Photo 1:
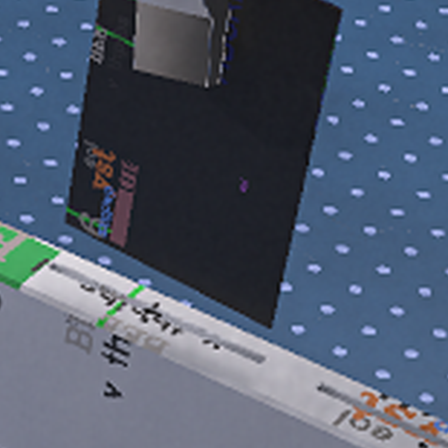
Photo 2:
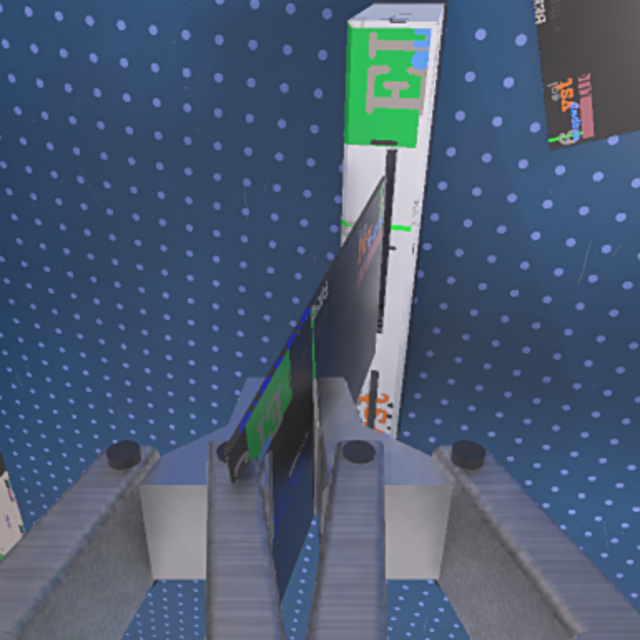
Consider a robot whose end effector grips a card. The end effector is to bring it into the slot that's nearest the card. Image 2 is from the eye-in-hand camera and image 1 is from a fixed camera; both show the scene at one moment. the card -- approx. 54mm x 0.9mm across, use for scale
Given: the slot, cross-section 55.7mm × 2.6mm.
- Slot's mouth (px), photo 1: (154, 311)
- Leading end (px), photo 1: (166, 275)
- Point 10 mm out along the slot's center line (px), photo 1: (160, 274)
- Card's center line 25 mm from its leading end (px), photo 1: (183, 188)
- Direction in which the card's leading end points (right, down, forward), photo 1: [-0.10, 0.72, 0.69]
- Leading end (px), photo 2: (378, 273)
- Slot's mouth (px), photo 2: (383, 251)
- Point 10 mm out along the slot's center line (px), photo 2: (379, 267)
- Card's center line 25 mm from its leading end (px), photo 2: (353, 329)
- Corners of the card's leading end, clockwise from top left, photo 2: (382, 180), (386, 181), (375, 349), (372, 348)
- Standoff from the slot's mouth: 10.5 mm
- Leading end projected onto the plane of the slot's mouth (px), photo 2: (383, 256)
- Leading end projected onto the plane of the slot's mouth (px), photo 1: (160, 313)
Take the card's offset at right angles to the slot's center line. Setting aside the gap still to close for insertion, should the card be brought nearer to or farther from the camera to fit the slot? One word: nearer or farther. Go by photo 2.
nearer
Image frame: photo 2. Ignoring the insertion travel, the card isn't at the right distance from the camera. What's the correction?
Bring it closer to the camera.
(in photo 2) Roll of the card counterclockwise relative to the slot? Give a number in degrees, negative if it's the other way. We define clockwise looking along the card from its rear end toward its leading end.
0
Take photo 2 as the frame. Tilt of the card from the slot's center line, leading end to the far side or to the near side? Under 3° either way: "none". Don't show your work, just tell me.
Near side
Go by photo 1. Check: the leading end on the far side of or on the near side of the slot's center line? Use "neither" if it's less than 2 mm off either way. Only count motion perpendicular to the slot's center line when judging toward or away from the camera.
neither
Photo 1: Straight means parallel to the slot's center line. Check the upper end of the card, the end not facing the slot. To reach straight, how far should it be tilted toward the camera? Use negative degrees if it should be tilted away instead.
-7°
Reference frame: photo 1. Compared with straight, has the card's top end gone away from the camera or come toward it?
Toward
